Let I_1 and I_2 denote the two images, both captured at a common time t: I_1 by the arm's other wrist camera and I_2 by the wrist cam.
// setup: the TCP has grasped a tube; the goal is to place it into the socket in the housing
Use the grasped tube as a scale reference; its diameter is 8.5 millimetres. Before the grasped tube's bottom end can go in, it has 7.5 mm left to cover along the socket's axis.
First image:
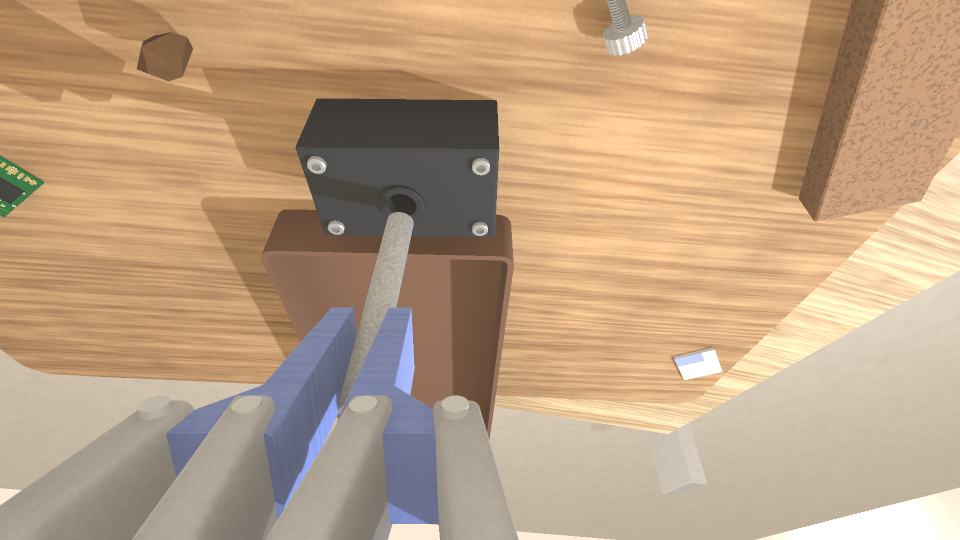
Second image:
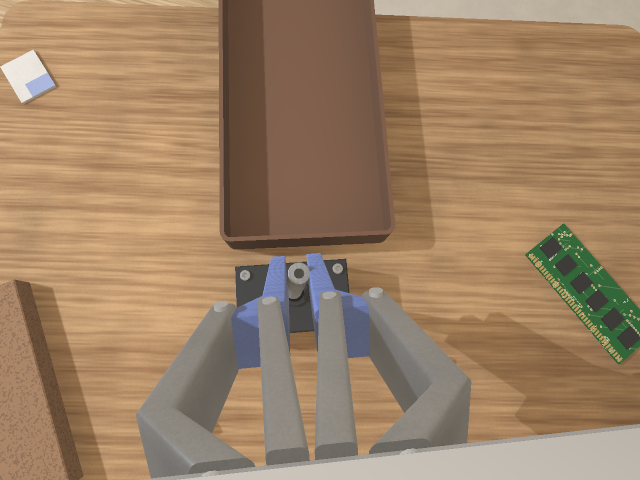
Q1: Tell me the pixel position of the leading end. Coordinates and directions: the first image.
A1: x=400, y=221

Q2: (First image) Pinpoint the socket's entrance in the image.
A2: x=401, y=206

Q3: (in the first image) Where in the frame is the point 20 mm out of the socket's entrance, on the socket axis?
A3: x=394, y=249

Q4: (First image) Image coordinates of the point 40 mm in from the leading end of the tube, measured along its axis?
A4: x=376, y=324

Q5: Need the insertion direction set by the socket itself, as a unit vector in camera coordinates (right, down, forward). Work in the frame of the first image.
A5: [0.00, -0.76, 0.65]

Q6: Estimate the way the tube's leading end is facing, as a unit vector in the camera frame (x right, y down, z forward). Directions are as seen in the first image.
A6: [0.05, -0.75, 0.65]

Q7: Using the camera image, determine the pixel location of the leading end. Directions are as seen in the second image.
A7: x=293, y=290

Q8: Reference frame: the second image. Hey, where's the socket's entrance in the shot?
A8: x=294, y=292

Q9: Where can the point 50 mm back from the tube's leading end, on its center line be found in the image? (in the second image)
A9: x=297, y=278

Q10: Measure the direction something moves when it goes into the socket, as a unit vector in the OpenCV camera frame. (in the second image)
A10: [-0.04, 0.22, 0.98]

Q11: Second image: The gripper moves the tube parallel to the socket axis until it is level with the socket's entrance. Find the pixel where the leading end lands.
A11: x=293, y=292

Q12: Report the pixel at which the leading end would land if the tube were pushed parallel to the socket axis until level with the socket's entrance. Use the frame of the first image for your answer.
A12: x=403, y=206

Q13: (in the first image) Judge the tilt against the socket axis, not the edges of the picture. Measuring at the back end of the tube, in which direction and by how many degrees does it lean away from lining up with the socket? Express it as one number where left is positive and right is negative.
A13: +3°
